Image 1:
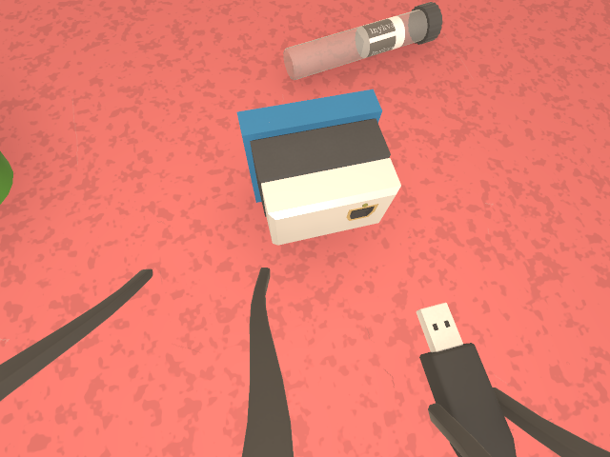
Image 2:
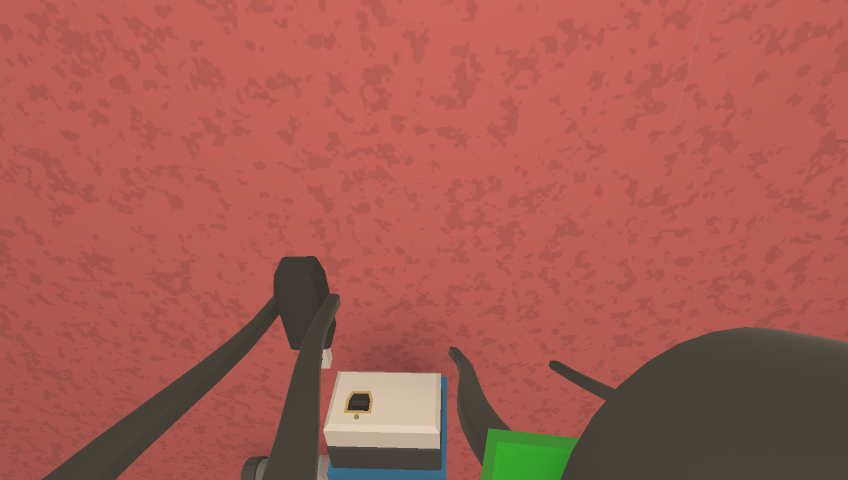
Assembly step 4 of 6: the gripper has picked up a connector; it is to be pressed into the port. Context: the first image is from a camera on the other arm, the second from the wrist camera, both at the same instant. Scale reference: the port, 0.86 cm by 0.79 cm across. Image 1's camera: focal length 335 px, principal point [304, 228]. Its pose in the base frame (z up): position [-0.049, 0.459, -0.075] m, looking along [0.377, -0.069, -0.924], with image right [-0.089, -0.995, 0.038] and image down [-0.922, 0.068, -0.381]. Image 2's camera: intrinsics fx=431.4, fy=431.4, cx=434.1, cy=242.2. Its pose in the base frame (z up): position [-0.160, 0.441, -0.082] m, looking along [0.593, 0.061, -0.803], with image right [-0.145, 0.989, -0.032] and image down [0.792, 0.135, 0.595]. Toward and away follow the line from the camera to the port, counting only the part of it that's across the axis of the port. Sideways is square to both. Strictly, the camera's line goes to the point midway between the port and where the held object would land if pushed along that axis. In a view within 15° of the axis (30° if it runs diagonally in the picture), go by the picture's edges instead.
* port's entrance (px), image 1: [361, 213]
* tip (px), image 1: [429, 307]
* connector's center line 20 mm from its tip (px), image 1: [456, 378]
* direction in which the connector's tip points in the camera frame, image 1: [-0.24, -0.90, 0.36]
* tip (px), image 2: [320, 360]
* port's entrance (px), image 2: [359, 401]
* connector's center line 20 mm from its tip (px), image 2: [309, 319]
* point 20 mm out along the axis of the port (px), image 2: [353, 371]
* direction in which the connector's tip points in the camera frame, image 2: [0.01, 0.80, 0.59]
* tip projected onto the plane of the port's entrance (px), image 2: [336, 422]
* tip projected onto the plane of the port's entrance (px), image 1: [386, 197]

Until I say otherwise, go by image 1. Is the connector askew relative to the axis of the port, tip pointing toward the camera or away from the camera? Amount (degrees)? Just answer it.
0°

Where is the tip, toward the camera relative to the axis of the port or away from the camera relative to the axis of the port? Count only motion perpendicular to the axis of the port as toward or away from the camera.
toward

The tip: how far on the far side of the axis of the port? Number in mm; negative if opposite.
-5.9

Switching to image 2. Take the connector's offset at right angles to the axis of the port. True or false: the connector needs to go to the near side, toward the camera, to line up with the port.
False

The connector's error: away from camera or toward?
Toward the camera.
